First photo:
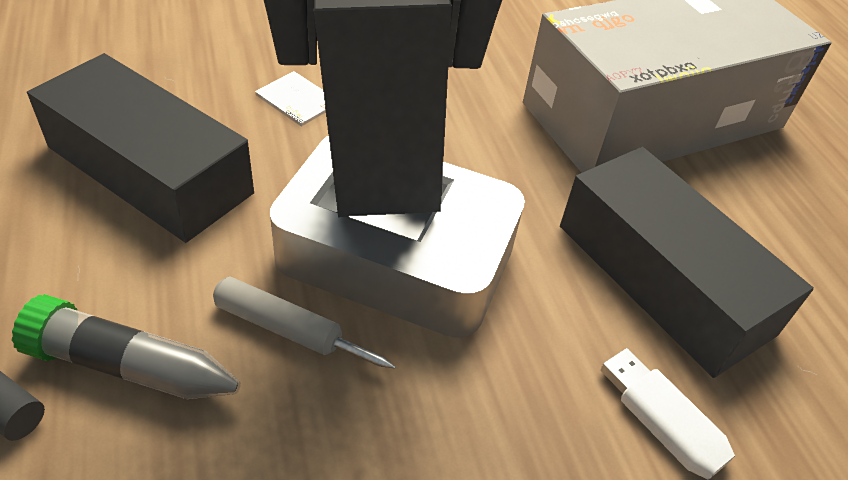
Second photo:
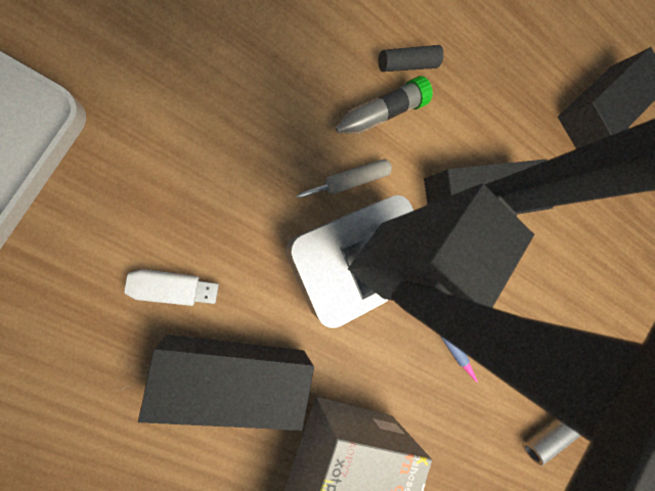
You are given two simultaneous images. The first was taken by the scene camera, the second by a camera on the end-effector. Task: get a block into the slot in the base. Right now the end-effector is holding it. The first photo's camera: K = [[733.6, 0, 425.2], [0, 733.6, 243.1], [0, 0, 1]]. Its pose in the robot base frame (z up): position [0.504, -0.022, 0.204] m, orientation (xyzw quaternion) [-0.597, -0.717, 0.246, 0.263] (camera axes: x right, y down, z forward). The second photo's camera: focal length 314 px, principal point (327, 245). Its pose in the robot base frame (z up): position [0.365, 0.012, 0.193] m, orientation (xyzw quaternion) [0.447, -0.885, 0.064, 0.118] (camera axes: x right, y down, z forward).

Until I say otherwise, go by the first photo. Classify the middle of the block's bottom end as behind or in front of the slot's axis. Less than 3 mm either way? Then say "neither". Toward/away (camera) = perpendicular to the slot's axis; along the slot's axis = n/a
neither
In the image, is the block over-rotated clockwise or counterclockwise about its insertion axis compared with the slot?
counterclockwise
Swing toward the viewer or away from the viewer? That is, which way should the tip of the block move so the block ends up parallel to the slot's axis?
toward
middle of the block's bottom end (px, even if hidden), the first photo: (387, 185)
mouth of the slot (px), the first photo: (384, 191)
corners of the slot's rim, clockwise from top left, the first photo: (353, 150), (448, 181), (417, 236), (316, 201)
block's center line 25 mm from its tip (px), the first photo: (385, 135)
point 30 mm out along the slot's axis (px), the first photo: (387, 127)
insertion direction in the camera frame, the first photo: [-0.08, 0.67, 0.74]
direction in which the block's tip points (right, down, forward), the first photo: [-0.02, 0.62, 0.79]
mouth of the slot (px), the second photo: (381, 259)
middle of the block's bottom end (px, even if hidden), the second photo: (381, 260)
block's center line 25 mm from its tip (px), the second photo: (401, 258)
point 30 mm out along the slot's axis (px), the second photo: (405, 261)
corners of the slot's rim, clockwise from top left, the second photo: (343, 249), (398, 223), (416, 269), (363, 296)
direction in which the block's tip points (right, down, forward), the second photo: [-0.26, 0.10, 0.96]
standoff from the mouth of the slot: 3.3 mm
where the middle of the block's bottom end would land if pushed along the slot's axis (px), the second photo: (379, 260)
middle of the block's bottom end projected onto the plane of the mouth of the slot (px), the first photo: (387, 192)
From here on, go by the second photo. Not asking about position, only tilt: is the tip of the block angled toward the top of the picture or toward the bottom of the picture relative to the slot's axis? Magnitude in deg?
down, 5°
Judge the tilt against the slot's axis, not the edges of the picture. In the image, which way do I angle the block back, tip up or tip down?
Tip up
